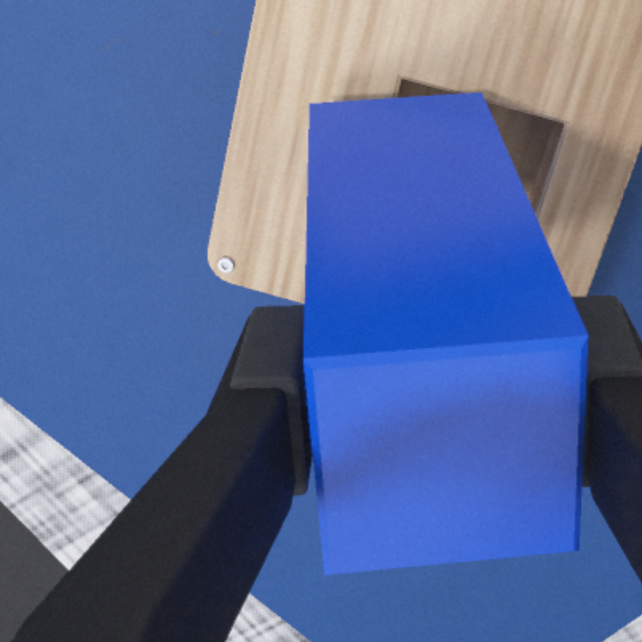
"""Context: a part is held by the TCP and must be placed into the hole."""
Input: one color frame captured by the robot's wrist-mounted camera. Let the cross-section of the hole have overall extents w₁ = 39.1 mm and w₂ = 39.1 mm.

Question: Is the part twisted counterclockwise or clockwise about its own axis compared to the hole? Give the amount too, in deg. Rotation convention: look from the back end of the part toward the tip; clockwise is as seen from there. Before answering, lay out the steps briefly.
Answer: Across its tip, its midline runs from (321, 179) to (476, 169)
Matched to the hole, that would run from (322, 159) to (473, 189)
So it's rolled about 16° counterclockwise
Final answer: counterclockwise, 16 degrees
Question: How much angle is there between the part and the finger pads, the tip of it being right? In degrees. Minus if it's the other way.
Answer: -5
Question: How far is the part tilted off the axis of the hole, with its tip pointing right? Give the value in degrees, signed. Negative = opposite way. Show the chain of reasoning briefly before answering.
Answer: Tip at (399, 174)
50 mm back along its center line: (418, 283)
If it were straight, that would be at (367, 271)
The difference has a component of 52.6 px right
At about 5.34 px/mm, that's 52.6 / 5.34 = 9.9 mm
Its back end leans asin(9.9 / 50) = 11° that way, so its tip points left
Final answer: -11
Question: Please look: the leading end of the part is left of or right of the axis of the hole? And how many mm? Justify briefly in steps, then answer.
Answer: Tip at (399, 174), hole at (460, 178)
Gap along the axis ≈ 5.8 mm
Pushed straight in, it lands at (402, 165)
Its miss has a component of 59.7 px left
Scale that way ≈ 4.2 px/mm
Offset = 59.7 / 4.2 = 14.2 mm
Final answer: left, 14.2 mm
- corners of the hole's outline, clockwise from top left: (401, 79), (564, 124), (516, 270), (362, 227)
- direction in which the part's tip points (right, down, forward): [-0.09, -0.41, 0.91]
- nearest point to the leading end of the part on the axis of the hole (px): (459, 187)
